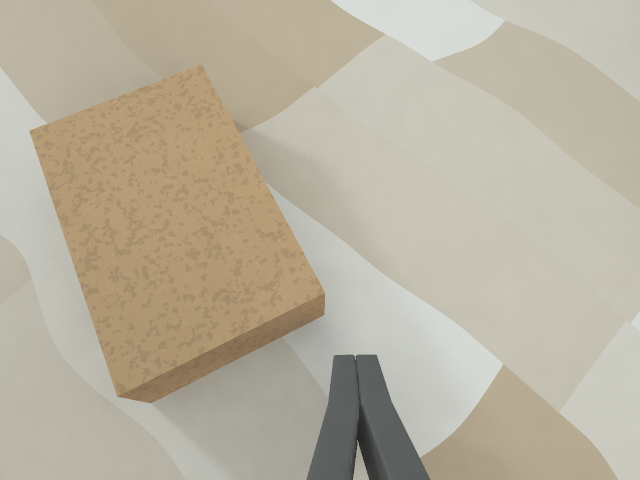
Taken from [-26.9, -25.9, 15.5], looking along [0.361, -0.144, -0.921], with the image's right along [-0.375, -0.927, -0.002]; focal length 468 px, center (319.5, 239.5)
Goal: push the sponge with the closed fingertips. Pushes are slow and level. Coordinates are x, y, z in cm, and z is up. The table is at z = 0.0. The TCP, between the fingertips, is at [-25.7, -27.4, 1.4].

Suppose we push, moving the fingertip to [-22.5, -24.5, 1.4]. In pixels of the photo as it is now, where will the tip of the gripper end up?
[225, 313]

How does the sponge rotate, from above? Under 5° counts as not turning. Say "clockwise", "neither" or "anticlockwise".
clockwise
